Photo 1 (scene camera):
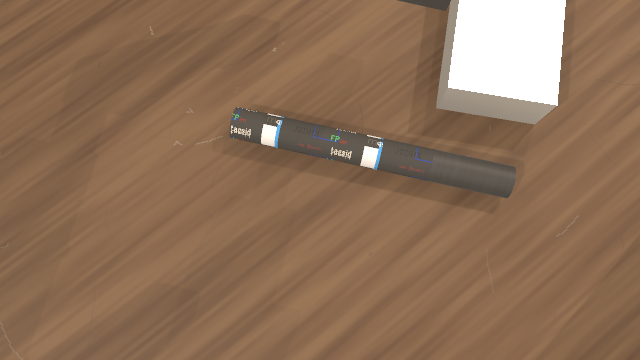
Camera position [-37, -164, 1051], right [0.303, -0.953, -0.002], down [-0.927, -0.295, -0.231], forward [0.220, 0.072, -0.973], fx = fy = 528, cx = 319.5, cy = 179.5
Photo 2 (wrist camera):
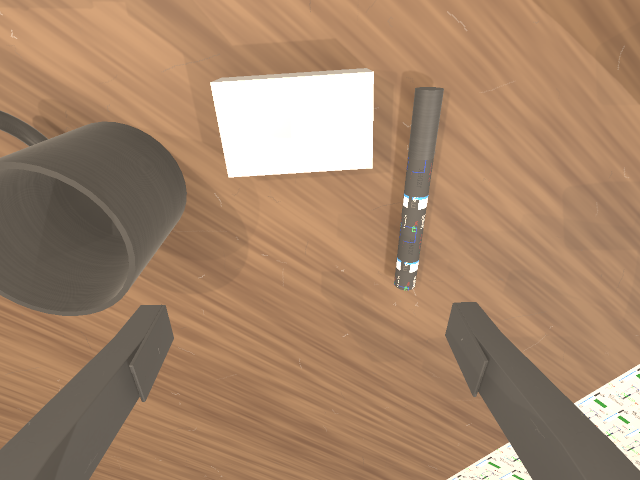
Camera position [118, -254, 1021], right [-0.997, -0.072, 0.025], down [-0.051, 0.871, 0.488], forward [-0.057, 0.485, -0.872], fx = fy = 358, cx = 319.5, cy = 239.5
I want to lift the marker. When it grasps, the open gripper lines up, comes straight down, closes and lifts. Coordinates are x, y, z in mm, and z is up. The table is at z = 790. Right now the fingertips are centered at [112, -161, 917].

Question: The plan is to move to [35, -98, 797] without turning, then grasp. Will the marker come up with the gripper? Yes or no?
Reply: Yes
